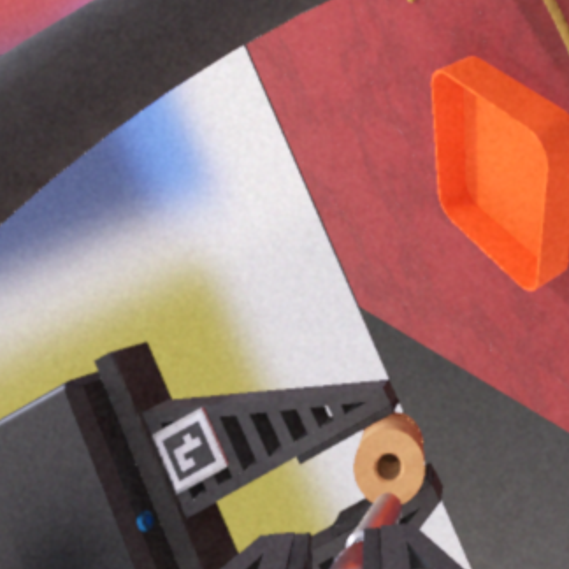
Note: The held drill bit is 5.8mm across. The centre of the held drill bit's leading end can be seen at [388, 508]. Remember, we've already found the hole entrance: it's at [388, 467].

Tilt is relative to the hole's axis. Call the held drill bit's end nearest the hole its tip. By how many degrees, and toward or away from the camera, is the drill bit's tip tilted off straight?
5.2 degrees, away from the camera.
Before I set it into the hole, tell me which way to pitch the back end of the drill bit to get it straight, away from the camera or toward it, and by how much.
Away from the camera by 5.2°
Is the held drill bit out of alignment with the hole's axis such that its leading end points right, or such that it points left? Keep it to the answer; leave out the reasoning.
right
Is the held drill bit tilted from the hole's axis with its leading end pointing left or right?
right
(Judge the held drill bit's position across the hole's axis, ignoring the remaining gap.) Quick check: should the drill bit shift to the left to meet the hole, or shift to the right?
It should shift to the left.
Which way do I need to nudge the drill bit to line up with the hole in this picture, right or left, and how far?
Left, 1.1 mm
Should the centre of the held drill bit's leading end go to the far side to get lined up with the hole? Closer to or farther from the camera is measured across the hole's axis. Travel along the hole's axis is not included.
yes
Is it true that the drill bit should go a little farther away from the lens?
Yes
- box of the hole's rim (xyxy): [376, 453, 401, 481]
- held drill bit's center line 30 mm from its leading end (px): [361, 556]
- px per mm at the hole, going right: 4.0
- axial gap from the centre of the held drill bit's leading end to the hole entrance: 32.4 mm
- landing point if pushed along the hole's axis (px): [394, 461]
